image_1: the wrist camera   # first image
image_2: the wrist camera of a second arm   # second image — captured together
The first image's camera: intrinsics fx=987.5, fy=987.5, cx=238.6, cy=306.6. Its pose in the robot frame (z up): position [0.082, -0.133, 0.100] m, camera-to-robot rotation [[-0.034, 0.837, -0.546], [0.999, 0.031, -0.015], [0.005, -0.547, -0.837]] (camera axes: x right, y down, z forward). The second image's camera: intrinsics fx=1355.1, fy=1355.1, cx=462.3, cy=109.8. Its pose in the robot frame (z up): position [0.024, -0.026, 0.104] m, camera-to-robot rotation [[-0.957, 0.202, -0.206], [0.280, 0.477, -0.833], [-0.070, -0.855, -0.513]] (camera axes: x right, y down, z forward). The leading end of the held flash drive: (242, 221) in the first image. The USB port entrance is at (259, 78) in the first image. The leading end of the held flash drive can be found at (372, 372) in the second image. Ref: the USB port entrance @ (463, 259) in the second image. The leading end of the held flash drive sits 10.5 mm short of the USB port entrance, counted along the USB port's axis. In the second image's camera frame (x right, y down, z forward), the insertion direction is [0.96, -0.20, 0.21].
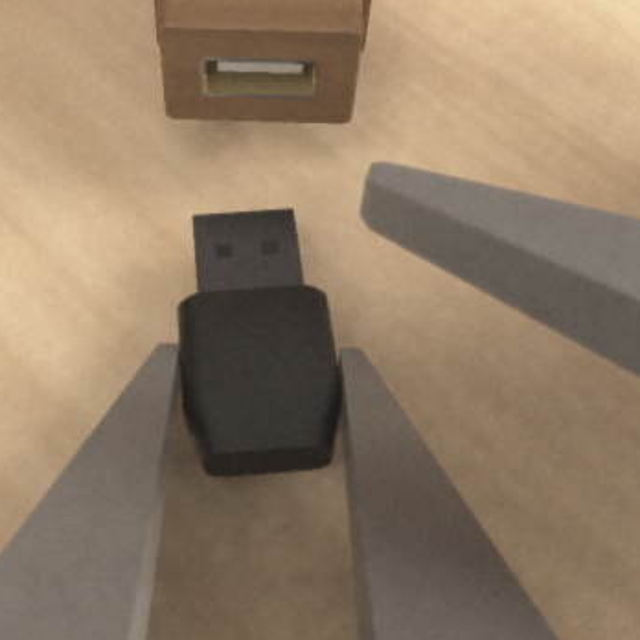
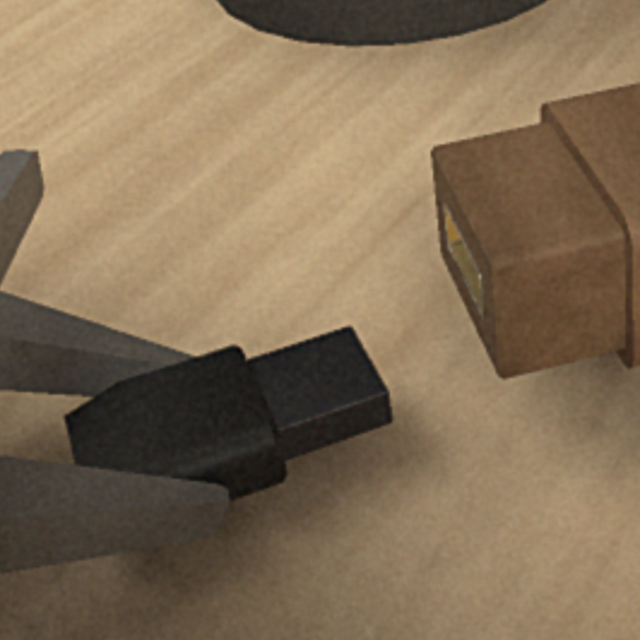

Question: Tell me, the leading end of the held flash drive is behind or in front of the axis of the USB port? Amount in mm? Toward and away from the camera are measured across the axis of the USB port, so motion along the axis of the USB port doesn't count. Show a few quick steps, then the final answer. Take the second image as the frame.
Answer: The second image: tip at (372, 372), USB port at (463, 259)
The first image: tip at (242, 221), USB port at (259, 78)
Let g be the gap along the axis, d the offset away from the second image's camera, and s the offset downward in the second image
s ≈ 9.0 mm
In the second image it looks 12.0 mm out along the axis: 0.98 g + 0.18 d - 0.01 s = 12.0
In the first image it looks -1.4 mm across the axis (right is positive): -0.77 d + 0.64 s = -1.4
Solving: g = 10.6 mm, d = 9.3 mm
Answer: behind, 9.3 mm
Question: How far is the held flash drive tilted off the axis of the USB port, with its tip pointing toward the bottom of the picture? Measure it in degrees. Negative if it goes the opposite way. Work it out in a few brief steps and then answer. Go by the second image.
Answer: Tip at (372, 372)
20 mm back along its center line: (187, 435)
If it were straight, that would be at (182, 419)
The difference has a component of 16.1 px toward the bottom of the picture
At about 9.99 px/mm, that's 16.1 / 9.99 = 1.6 mm
Its tail end leans asin(1.6 / 20) = 5° that way, so its tip points toward the top of the picture
Answer: -5
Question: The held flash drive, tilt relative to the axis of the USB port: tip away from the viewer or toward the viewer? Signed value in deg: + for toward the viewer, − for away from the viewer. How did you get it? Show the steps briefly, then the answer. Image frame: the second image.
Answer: If it were straight, the held flash drive would be seen about 84° from end-on
It's seen about 80° from end-on
Its tail end leans 84 - 80 = 4° toward the viewer, so its tip points away from the viewer
Answer: -4
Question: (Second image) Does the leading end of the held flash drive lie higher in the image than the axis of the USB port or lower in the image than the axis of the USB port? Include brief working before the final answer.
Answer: Tip at (372, 372), USB port at (463, 259)
Gap along the axis ≈ 10.5 mm
Pushed straight in, it lands at (468, 348)
Its miss has a component of 87.6 px toward the bottom of the picture
Scale that way ≈ 9.7 px/mm
Offset = 87.6 / 9.7 = 9.0 mm
Answer: lower
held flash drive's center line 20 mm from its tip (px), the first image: (258, 368)
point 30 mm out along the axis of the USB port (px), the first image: (252, 297)
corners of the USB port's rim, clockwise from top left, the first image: (204, 60), (316, 63), (312, 95), (205, 92)
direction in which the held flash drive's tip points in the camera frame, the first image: [-0.08, -0.84, 0.54]
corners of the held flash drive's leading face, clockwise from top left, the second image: (351, 323), (389, 390), (394, 423), (356, 355)
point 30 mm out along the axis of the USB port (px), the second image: (166, 329)
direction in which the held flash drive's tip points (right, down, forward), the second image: [0.92, -0.26, 0.30]
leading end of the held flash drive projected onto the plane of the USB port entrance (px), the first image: (245, 155)
